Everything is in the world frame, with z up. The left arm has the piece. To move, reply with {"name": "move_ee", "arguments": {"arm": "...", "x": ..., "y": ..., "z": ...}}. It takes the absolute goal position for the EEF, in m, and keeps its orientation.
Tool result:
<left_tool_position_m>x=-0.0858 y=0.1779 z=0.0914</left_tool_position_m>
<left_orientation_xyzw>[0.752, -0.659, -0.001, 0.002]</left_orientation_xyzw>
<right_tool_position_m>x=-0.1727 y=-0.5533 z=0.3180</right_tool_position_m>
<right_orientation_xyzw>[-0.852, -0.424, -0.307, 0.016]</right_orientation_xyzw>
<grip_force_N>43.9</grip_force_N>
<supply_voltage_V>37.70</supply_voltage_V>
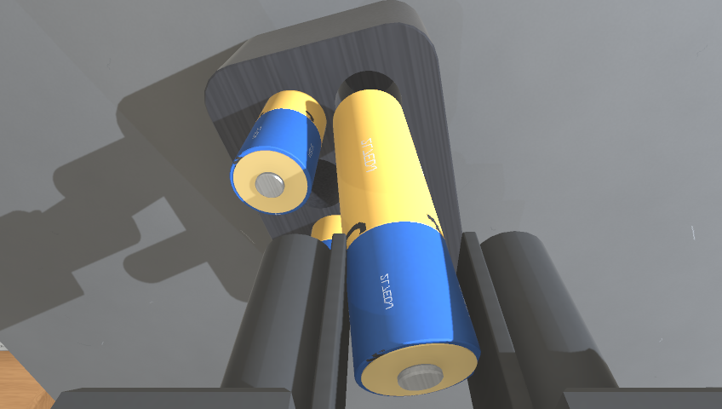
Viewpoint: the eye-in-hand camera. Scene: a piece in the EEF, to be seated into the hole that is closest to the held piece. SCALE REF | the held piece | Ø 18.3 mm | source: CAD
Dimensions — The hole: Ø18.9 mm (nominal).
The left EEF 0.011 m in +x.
{"name": "move_ee", "arguments": {"arm": "left", "x": -0.0748, "y": 0.1779, "z": 0.0914}}
